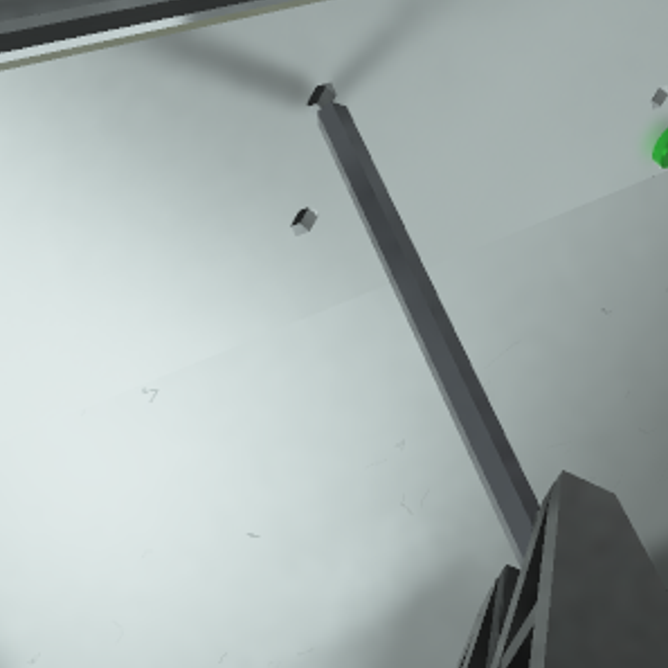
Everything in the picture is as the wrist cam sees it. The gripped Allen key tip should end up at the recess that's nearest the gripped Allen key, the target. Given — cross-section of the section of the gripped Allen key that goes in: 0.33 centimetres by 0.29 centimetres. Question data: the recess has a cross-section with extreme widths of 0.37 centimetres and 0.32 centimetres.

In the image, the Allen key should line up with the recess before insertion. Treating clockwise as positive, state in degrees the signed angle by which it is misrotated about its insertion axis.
+17°
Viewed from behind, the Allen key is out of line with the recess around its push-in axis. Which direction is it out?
Clockwise
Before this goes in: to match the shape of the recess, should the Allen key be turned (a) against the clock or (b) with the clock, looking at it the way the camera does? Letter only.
a
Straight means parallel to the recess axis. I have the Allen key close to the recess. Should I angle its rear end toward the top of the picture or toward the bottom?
Top
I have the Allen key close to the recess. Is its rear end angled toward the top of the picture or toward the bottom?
Bottom
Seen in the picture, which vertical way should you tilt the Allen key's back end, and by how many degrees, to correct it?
Up, 17°
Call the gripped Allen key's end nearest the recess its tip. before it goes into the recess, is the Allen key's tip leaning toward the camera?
no
